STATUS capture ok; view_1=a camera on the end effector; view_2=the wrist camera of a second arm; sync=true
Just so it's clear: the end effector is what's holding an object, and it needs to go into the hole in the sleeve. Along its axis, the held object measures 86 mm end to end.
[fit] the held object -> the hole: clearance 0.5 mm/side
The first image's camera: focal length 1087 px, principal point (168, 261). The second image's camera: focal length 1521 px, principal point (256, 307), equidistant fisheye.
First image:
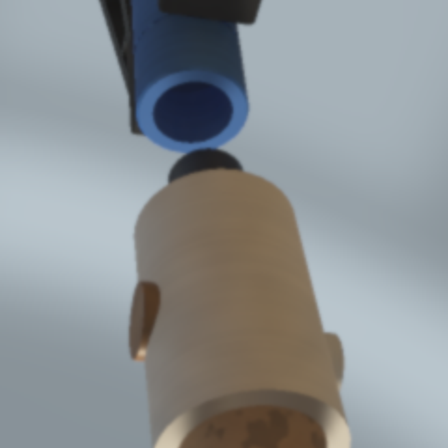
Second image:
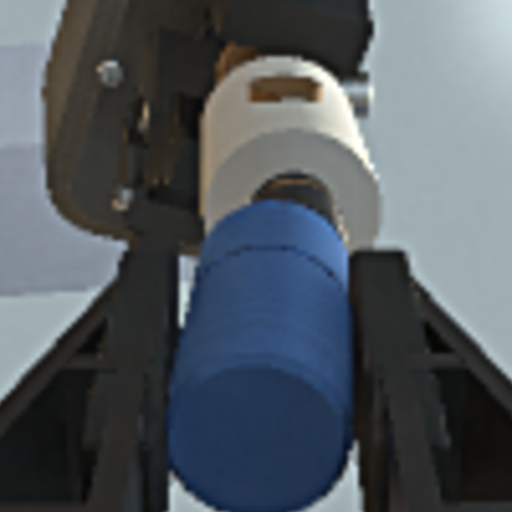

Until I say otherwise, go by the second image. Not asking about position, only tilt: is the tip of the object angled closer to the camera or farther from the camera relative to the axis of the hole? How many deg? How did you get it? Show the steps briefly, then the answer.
Tip at (299, 249)
50 mm back along its center line: (277, 129)
If it were straight, that would be at (307, 123)
The difference has a component of 7.9 px farther from the camera
At about 6.38 px/mm, that's 7.9 / 6.38 = 1.2 mm
Its rear end leans asin(1.2 / 50) = 1° that way, so its tip points closer to the camera
=> closer, 1°
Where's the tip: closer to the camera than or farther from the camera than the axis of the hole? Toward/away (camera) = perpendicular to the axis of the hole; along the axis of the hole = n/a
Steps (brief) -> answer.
The second image: tip at (299, 249), hole at (273, 271)
The first image: tip at (205, 177), hole at (192, 113)
Let g be the gap along the axis, d the offset away from the second image's camera, and s the offset to the right in the second image
s ≈ 2.7 mm
In the second image it looks 2.8 mm out along the axis: 0.39 g - 0.92 d + 0.02 s = 2.8
In the first image it looks 9.4 mm out along the axis: 0.65 g + 0.16 d + 0.74 s = 9.4
Solving: g = 11.0 mm, d = 1.7 mm
=> farther
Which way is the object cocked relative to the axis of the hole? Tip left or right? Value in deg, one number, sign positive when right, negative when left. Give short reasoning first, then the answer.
Tip at (299, 249)
50 mm back along its center line: (277, 129)
If it were straight, that would be at (307, 123)
The difference has a component of 29.1 px left
At about 6.71 px/mm, that's 29.1 / 6.71 = 4.3 mm
Its rear end leans asin(4.3 / 50) = 5° that way, so its tip points right
=> 5
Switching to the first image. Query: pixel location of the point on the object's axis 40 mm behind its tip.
(240, 386)
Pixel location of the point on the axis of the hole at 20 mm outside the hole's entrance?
(201, 207)
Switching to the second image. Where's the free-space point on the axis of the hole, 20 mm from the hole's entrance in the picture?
(280, 208)
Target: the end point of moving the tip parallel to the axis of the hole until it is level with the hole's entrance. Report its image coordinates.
(296, 286)
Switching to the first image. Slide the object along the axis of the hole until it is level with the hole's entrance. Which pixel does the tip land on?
(200, 127)
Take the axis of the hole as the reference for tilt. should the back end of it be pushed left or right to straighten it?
left
